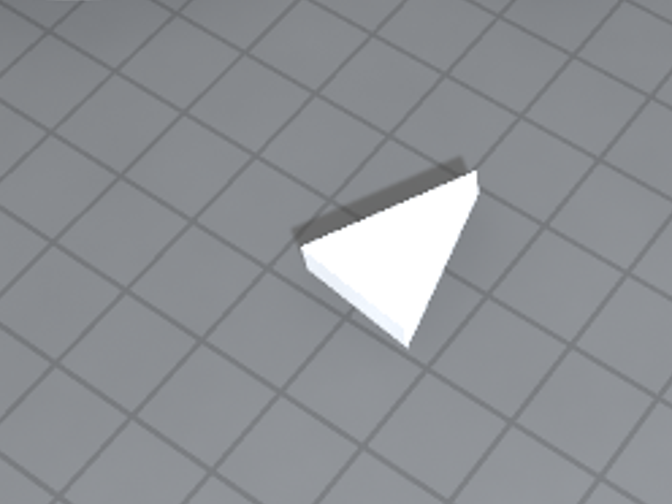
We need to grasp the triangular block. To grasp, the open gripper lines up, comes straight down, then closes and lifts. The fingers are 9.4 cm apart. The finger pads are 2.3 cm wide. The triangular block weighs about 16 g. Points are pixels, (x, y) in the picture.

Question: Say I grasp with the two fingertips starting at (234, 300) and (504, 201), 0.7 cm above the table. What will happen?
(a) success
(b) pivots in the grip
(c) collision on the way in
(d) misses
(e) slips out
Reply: a
